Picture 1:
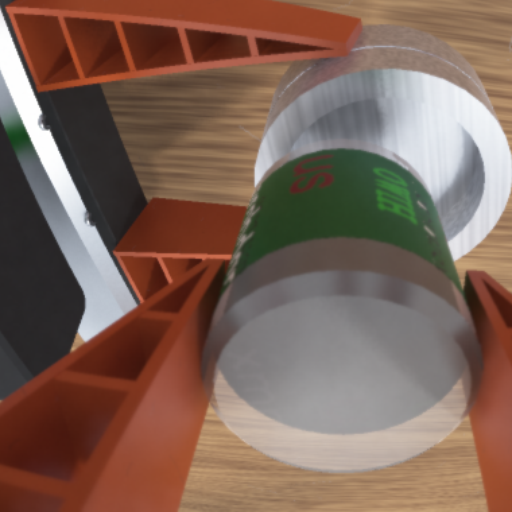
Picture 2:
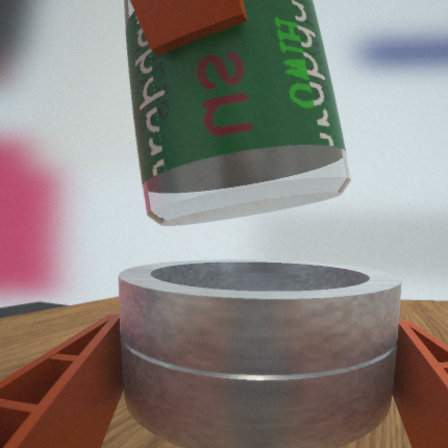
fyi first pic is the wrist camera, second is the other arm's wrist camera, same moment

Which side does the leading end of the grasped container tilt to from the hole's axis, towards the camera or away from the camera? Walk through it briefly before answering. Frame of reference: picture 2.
If it were straight, the grasped container would be seen about 91° from end-on
It's seen about 94° from end-on
Its rear end leans 94 - 91 = 3° away from the camera, so its leading end points towards the camera
So: towards
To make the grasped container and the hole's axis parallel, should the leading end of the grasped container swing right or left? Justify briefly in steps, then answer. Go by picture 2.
Leading end at (251, 210)
30 mm back along its center line: (225, 54)
If it were straight, that would be at (256, 49)
The difference has a component of 30.8 px left
At about 5.36 px/mm, that's 30.8 / 5.36 = 5.7 mm
Its rear end leans asin(5.7 / 30) = 11° that way, so its leading end points right
So: left
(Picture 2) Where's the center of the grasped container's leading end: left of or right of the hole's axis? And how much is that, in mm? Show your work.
Leading end at (251, 210), hole at (260, 273)
Gap along the axis ≈ 12.3 mm
Pushed straight in, it lands at (249, 278)
Its miss has a component of 10.2 px left
Scale that way ≈ 5.3 px/mm
Offset = 10.2 / 5.3 = 1.9 mm
So: left, 1.9 mm
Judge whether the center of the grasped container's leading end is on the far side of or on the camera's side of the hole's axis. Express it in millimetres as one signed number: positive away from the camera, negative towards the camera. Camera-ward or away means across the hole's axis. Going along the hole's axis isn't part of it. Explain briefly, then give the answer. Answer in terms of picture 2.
Picture 2: leading end at (251, 210), hole at (260, 273)
Picture 1: leading end at (341, 223), hole at (384, 188)
Let g be the gap along the axis, d the offset away from picture 2's camera, and s the offset to the right in picture 2
s ≈ -1.9 mm
In picture 2 it looks 11.1 mm out along the axis: 0.99 g + 0.13 d = 11.1
In picture 1 it looks -8.8 mm across the axis (right is positive): 1.0 d + 0.06 s = -8.8
Solving: g = 12.4 mm, d = -8.7 mm
So: -8.7
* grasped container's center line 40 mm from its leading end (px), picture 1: (342, 366)
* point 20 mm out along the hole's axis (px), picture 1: (389, 253)
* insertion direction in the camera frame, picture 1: [0.00, -0.59, 0.81]
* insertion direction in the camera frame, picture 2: [-0.02, 1.00, 0.07]
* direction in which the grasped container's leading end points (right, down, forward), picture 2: [0.17, 0.99, 0.03]
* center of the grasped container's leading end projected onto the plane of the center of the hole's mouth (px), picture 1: (342, 186)
